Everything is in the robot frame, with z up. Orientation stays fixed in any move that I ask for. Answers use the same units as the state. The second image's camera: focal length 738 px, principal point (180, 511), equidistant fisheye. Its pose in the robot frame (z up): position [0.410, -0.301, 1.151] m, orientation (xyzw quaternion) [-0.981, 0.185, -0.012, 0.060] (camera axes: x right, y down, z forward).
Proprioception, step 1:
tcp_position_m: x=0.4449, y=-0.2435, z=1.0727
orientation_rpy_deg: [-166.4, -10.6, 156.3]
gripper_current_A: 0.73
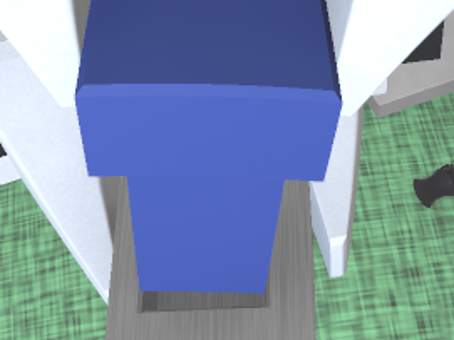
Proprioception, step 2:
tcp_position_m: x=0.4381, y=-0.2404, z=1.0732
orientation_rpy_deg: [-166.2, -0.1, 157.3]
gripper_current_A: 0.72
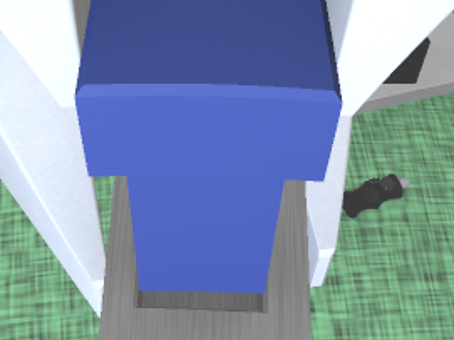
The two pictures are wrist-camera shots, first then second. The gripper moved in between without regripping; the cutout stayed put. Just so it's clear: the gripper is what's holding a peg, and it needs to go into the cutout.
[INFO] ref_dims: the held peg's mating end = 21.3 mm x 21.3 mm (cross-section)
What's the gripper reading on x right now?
0.4381
